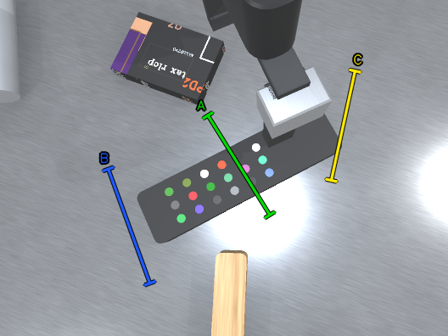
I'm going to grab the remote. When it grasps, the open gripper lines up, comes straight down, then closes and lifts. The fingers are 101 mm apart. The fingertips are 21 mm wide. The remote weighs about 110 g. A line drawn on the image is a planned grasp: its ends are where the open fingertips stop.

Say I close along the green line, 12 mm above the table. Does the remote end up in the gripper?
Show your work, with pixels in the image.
Open fingertips: [207, 115] and [269, 214]
Way in: clear.
The fingers overlap it by 6 mm from their tips.
Width at the pads: 45 mm
Once gripped, the pads press on it head-on.
Weight: about 110 g
Center of mass: [241, 172], 2 mm horizontally from the middle of where it's gripped
The pads can hold that.
Answer: Yes.
